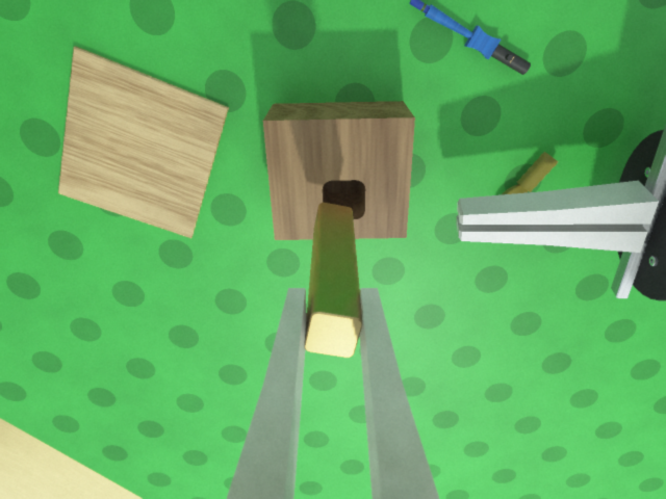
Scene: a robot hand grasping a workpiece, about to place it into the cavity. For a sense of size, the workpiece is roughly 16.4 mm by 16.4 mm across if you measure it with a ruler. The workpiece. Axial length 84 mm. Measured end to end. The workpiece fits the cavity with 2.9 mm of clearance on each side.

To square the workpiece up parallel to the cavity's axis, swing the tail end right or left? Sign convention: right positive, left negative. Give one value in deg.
0
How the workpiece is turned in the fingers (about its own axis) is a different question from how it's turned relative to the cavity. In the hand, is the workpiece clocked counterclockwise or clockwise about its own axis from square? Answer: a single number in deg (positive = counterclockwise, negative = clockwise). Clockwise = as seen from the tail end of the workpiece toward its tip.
-12
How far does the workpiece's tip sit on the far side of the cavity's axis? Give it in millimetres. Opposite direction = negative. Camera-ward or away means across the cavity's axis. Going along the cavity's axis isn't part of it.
+1.1
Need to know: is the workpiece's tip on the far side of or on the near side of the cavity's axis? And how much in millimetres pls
Far side, 1.1 mm
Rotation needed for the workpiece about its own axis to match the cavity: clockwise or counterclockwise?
Counterclockwise
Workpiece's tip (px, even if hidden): (332, 219)
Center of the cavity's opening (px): (343, 200)
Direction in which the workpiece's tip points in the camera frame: [0.00, -0.49, 0.87]
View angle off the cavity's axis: 23°
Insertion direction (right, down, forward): [0.00, -0.49, 0.87]
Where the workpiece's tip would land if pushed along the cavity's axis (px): (333, 202)
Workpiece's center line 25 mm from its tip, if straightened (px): (332, 244)
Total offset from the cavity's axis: 5.8 mm
